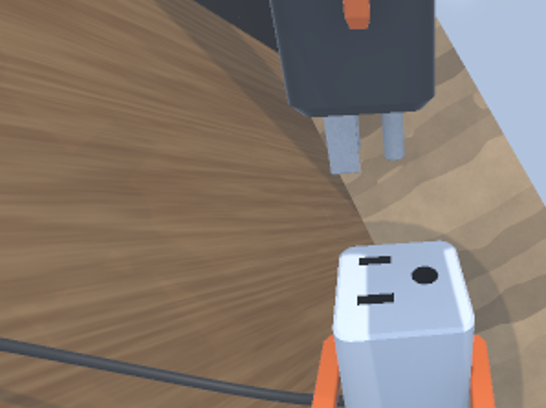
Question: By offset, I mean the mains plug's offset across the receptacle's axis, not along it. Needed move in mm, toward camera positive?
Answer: 18.3 mm

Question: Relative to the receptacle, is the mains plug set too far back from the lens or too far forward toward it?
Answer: Too far back from the lens, 18.3 mm.

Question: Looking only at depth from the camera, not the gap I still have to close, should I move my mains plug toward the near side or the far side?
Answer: Toward the near side.

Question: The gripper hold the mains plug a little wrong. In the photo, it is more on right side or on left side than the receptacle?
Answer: Left side

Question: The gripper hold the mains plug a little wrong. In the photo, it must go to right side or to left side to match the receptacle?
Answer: Right side

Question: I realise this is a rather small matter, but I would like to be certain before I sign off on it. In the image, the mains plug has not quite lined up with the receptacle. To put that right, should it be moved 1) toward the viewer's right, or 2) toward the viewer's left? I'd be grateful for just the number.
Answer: 1
